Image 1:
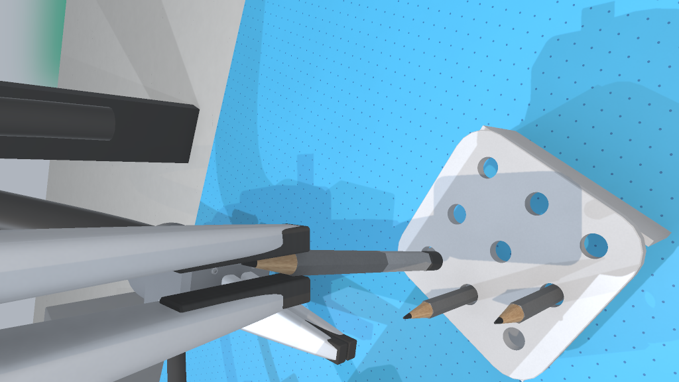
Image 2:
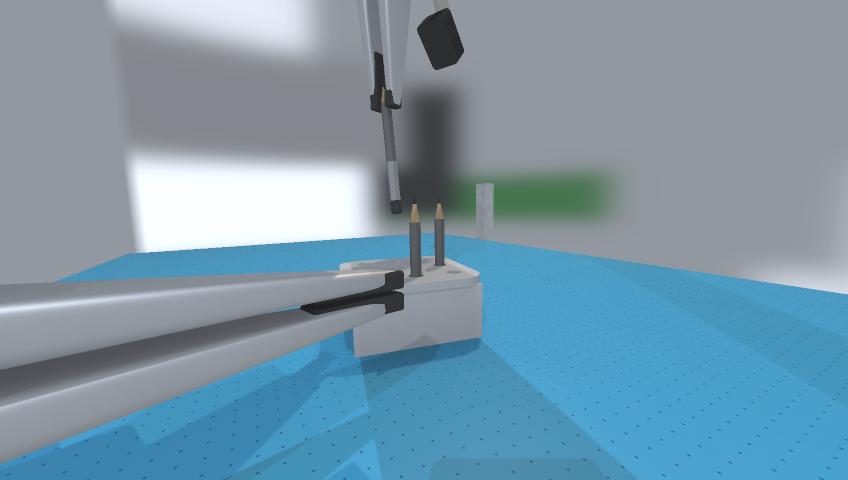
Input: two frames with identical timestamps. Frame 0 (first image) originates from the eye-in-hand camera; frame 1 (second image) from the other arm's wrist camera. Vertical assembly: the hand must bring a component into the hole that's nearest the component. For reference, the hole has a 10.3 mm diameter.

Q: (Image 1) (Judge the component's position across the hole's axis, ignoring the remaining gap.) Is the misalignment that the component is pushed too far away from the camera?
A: Yes
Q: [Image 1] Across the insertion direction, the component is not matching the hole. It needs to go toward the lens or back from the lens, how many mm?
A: Toward the lens, 7.7 mm.
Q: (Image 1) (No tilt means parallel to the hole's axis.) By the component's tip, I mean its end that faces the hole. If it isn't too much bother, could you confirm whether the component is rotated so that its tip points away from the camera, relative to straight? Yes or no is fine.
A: Yes
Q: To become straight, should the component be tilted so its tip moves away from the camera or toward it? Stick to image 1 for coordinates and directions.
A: It should be tilted so its tip moves toward the camera.
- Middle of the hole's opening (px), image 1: [500, 251]
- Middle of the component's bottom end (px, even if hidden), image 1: [435, 260]
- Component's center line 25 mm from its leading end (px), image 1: [400, 261]
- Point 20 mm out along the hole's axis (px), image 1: [479, 257]
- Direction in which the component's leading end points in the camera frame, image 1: [0.67, 0.10, 0.73]
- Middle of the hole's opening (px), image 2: [405, 267]
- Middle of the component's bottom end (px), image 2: [396, 213]
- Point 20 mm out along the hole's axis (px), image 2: [405, 241]
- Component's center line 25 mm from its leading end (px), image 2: [393, 179]
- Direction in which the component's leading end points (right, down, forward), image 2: [0.10, 0.99, 0.02]
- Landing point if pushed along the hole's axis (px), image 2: [398, 269]
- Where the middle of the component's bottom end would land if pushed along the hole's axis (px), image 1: [483, 249]
